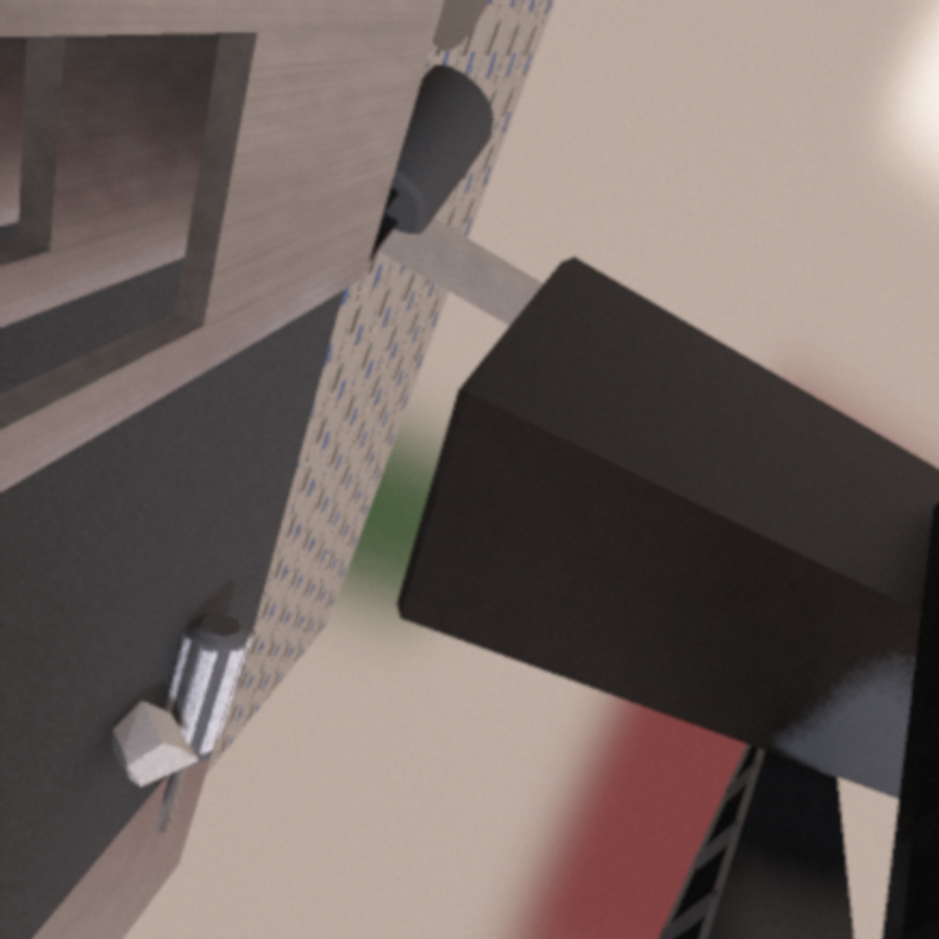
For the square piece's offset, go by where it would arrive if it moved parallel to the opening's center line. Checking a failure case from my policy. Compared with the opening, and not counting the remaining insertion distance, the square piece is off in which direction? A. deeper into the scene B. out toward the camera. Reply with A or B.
A

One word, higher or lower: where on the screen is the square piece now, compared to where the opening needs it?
lower

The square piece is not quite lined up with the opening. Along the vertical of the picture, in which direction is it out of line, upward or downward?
Downward

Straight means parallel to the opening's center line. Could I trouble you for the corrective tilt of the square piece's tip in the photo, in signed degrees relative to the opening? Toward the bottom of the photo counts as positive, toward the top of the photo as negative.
-2°

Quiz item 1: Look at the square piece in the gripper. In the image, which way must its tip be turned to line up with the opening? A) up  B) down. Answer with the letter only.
A
